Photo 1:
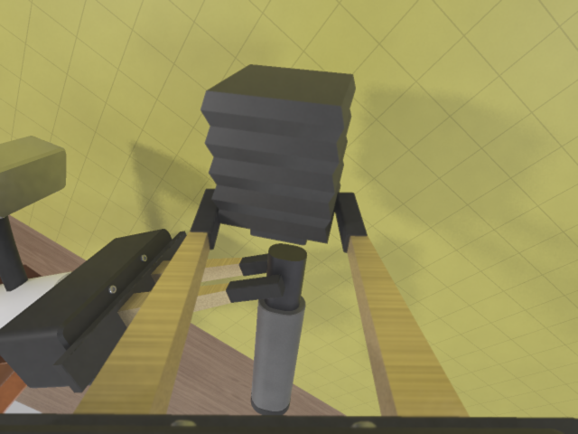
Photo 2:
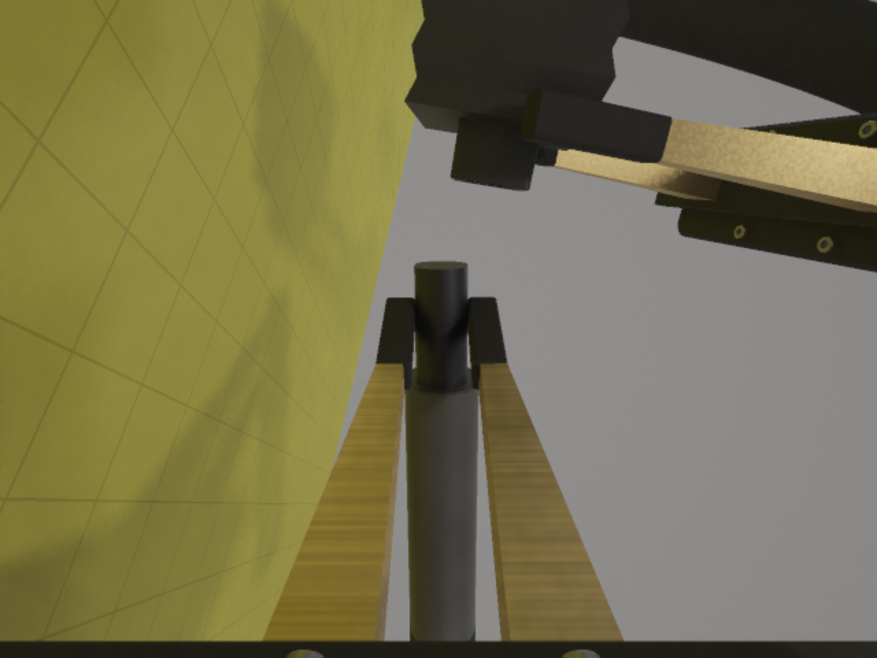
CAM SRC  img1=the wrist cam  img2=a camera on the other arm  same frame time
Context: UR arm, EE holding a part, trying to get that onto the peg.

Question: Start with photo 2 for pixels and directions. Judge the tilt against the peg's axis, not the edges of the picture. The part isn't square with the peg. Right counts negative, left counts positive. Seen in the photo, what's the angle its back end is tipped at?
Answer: -9.5°
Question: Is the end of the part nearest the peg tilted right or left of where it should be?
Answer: left
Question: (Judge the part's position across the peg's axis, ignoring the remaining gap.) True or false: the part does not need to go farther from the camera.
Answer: False
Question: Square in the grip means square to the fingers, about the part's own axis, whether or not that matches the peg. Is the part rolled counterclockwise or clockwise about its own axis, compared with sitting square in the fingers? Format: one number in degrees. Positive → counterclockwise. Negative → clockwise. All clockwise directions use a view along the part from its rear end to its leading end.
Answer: -14.4
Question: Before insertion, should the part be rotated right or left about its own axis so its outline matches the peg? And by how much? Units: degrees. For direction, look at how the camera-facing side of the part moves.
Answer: Right, 3.9 deg
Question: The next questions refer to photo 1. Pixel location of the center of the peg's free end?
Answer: (287, 252)
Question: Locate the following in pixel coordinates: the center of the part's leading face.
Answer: (282, 227)
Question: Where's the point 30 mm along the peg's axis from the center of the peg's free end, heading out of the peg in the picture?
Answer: (293, 204)
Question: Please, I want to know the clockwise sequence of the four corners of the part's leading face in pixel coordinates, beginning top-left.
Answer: (262, 210), (313, 219), (305, 246), (249, 235)
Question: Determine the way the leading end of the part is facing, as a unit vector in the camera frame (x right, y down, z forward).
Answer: [-0.04, 0.80, 0.60]
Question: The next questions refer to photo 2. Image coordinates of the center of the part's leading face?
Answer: (488, 185)
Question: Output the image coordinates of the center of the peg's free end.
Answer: (441, 264)
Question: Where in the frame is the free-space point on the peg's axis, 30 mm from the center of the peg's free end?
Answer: (440, 161)
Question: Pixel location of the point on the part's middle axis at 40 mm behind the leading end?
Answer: (516, 31)
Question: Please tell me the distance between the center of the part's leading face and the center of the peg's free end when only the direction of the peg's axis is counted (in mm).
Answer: 23.3 mm
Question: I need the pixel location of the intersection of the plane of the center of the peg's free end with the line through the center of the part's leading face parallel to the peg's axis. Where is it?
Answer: (487, 265)
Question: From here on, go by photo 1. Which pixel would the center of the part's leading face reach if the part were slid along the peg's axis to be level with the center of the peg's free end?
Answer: (278, 265)
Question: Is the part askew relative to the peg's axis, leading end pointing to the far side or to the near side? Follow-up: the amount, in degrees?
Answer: Far side, 9.1 deg
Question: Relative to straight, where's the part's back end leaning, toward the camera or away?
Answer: It's leaning toward the camera.
